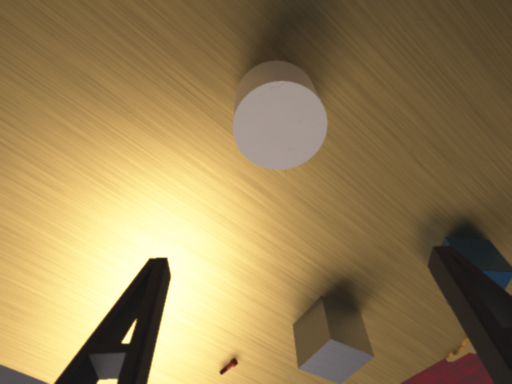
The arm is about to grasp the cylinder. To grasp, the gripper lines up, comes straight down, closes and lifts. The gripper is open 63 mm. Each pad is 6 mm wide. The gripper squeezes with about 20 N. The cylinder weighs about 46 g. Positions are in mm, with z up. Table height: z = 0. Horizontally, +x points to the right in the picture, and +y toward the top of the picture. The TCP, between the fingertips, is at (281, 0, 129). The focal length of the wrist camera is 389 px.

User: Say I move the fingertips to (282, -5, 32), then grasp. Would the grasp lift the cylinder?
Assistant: Yes.

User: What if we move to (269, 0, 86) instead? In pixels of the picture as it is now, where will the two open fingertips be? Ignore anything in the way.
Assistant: (155, 177) and (342, 169)

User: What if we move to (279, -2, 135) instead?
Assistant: (157, 293) and (428, 282)

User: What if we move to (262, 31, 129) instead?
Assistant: (59, 153) and (375, 141)
